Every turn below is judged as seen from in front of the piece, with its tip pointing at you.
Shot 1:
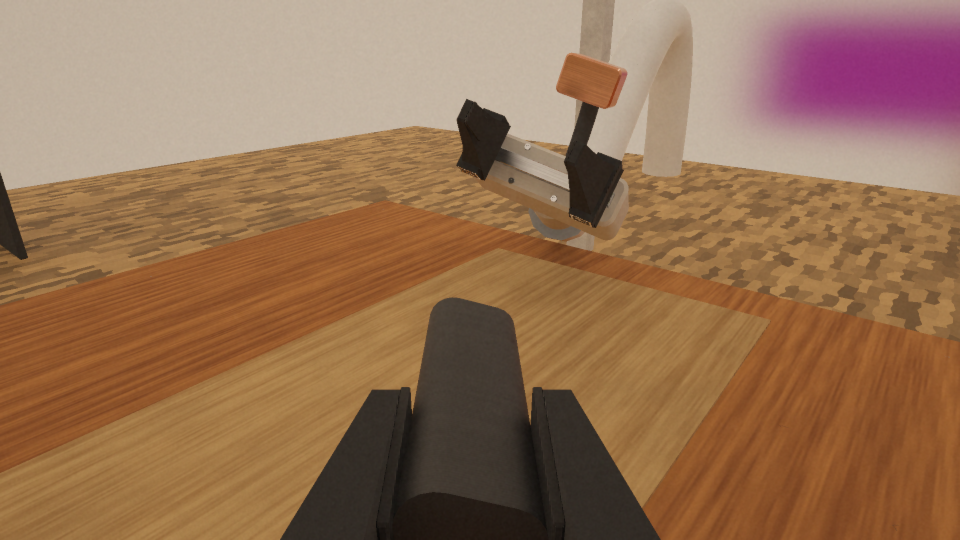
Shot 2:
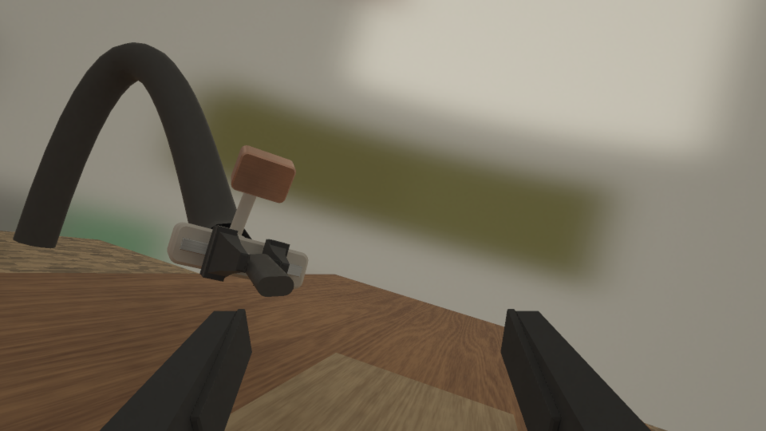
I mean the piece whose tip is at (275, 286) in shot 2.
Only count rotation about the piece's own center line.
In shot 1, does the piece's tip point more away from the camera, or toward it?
away
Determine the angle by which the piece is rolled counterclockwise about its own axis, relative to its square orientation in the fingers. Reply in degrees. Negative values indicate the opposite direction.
15
